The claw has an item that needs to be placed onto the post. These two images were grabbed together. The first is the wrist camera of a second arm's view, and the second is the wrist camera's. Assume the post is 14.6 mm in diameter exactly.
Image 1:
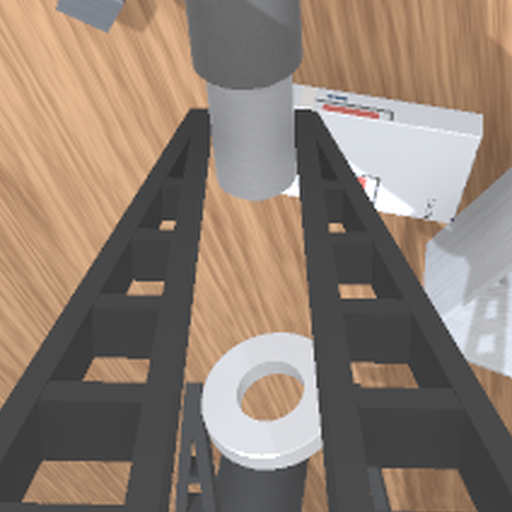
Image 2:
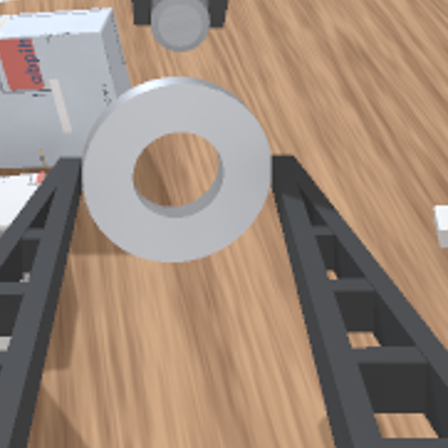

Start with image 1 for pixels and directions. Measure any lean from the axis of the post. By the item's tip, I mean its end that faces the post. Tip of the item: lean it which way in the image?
Right
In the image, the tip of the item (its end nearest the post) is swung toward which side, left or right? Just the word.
left
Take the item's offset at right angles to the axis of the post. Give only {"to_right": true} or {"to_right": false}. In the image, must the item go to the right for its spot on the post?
{"to_right": true}
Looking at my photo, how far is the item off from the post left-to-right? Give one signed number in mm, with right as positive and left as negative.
-0.9 mm
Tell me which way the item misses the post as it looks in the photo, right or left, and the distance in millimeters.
Left, 0.9 millimeters
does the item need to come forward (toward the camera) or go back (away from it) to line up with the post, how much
forward, 8.2 mm
